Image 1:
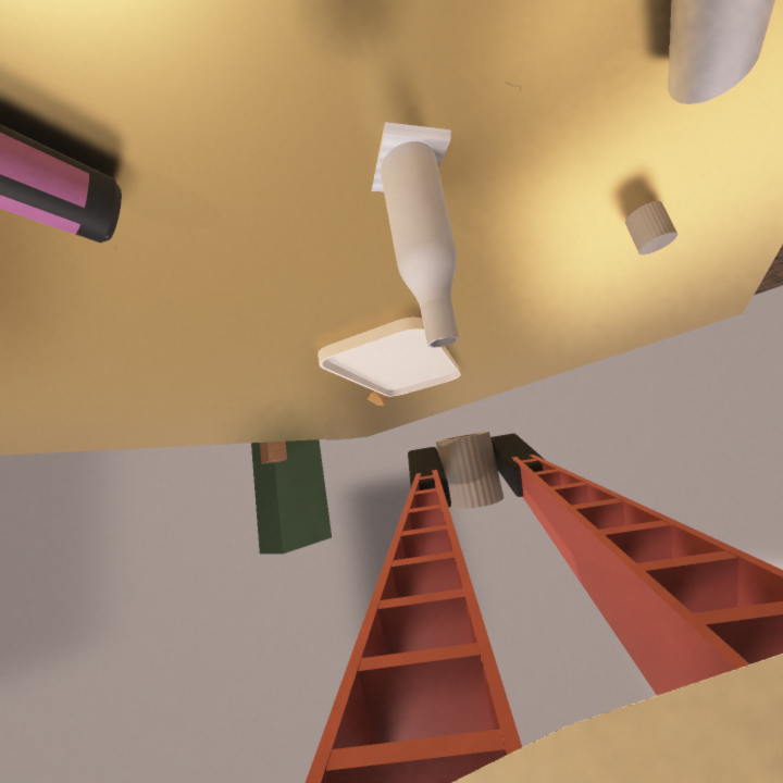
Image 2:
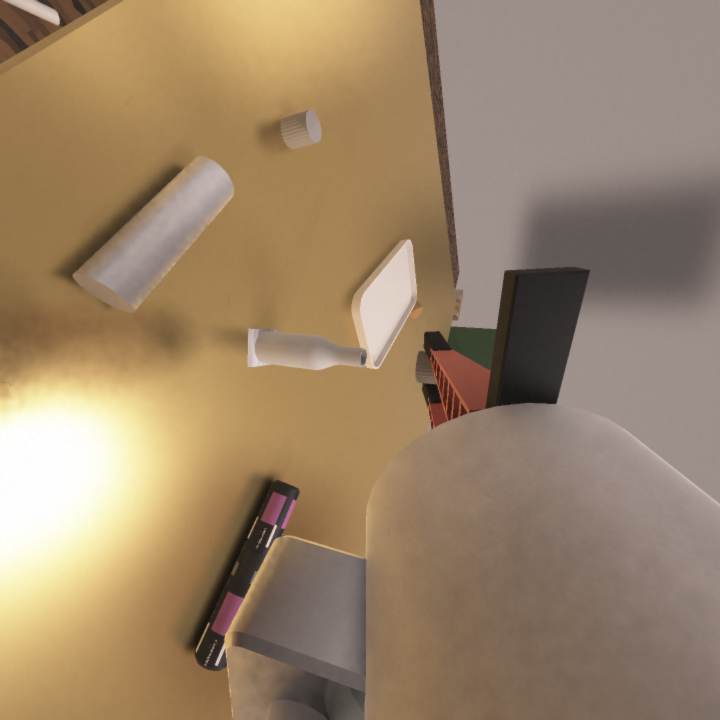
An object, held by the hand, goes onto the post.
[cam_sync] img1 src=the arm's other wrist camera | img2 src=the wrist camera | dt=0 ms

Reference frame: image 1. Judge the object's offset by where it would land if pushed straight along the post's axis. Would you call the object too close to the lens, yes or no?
Yes
